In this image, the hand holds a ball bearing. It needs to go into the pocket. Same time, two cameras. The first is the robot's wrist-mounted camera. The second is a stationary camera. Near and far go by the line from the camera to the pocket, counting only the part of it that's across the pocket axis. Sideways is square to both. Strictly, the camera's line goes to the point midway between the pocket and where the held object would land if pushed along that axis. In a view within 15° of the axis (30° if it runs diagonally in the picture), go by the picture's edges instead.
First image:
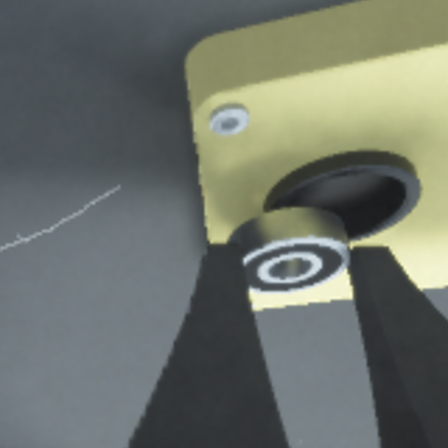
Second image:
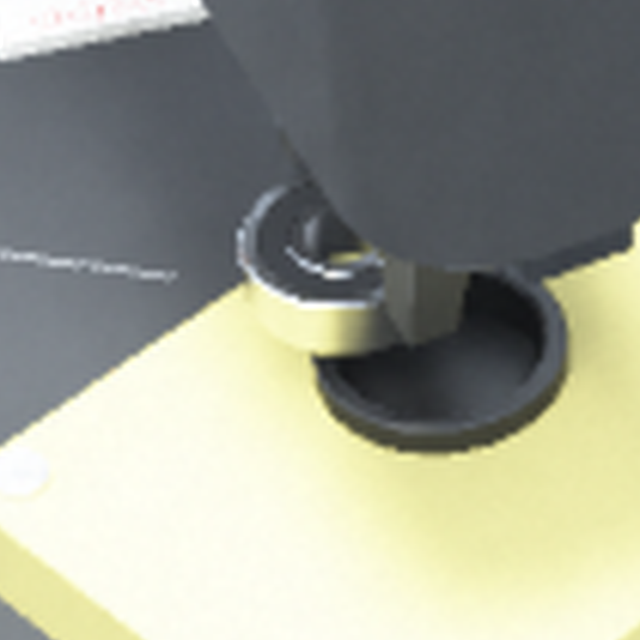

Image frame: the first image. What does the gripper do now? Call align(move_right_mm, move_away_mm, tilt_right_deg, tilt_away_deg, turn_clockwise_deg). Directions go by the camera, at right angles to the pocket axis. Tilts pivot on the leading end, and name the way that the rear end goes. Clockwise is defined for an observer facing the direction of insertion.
align(11.0, -0.7, 0, 0, 0)
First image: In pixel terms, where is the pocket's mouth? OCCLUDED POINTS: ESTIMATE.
[341, 211]
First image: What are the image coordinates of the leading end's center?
[283, 239]
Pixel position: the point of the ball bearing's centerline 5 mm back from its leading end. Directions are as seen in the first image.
[288, 261]
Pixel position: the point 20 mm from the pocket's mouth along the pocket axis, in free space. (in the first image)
[367, 306]
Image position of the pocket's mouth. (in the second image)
[439, 337]
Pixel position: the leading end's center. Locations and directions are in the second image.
[349, 281]
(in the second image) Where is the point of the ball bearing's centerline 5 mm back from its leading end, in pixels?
[345, 246]
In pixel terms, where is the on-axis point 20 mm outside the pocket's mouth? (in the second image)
[424, 195]
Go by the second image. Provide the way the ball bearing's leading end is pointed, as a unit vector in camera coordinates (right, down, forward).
[0.05, 0.61, 0.79]
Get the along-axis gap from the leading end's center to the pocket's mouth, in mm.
3
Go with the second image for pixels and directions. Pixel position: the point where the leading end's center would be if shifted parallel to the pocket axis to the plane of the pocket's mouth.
[351, 300]
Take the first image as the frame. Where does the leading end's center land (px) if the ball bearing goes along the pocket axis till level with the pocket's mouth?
[280, 227]
